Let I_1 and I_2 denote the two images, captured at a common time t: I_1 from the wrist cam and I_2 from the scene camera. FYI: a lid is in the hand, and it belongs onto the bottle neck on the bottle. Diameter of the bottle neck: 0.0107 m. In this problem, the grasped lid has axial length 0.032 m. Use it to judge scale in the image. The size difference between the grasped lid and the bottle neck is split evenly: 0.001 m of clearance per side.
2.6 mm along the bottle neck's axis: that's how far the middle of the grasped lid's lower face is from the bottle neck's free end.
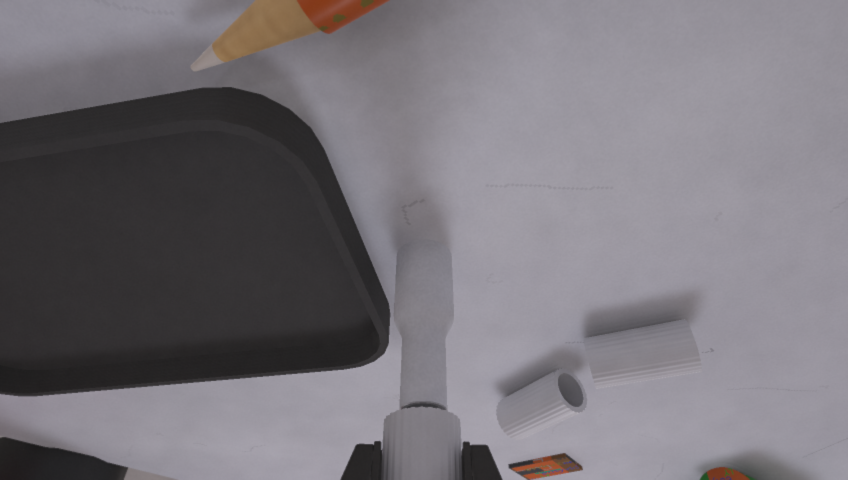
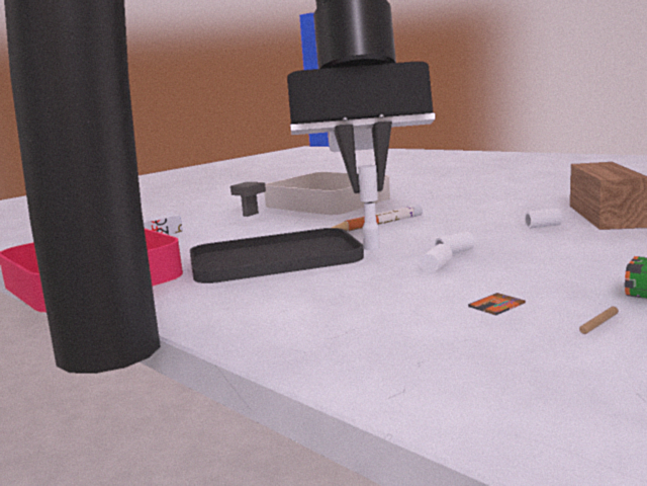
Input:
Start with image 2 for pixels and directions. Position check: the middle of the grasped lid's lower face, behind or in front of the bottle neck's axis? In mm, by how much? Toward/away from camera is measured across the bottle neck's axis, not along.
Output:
0 mm
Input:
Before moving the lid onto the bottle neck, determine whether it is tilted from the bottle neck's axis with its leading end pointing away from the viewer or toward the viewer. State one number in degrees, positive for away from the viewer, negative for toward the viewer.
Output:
0
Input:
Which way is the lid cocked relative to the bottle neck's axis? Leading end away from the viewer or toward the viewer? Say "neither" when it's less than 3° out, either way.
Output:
neither
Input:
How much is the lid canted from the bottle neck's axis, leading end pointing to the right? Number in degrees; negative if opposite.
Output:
0
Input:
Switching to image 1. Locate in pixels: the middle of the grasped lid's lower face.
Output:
(422, 422)
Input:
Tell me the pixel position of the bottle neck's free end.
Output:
(423, 411)
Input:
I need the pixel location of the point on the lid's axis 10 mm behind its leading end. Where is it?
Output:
(421, 470)
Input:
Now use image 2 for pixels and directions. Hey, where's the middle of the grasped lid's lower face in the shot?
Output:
(368, 199)
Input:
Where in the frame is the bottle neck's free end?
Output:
(369, 202)
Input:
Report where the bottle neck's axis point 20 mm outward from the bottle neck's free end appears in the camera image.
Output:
(368, 181)
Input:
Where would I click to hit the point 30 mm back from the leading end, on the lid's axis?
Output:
(367, 168)
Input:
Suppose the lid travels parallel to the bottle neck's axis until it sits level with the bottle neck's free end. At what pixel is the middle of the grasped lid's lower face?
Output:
(369, 202)
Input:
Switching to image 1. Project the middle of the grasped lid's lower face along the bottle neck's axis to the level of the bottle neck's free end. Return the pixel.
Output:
(422, 411)
